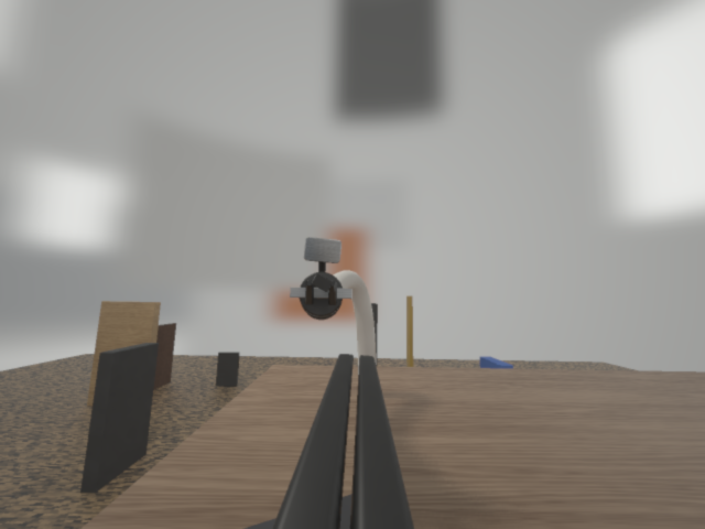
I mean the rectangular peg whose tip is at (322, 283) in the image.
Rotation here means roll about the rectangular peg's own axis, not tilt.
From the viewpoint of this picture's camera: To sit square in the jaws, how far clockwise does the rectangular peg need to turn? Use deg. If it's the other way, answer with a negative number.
-27
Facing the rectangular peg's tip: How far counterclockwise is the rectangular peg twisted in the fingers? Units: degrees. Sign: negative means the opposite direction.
-27
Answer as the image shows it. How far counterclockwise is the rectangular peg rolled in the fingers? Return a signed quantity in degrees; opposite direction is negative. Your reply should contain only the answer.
-27
